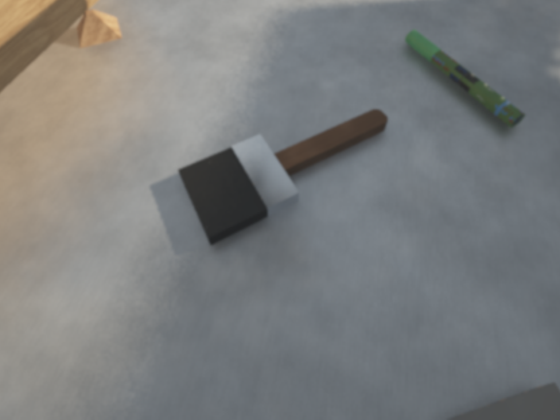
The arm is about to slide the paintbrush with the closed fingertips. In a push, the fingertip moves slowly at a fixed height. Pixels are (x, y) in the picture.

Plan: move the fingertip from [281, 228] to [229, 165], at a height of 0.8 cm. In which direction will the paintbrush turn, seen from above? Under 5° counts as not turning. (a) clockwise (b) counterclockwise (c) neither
a
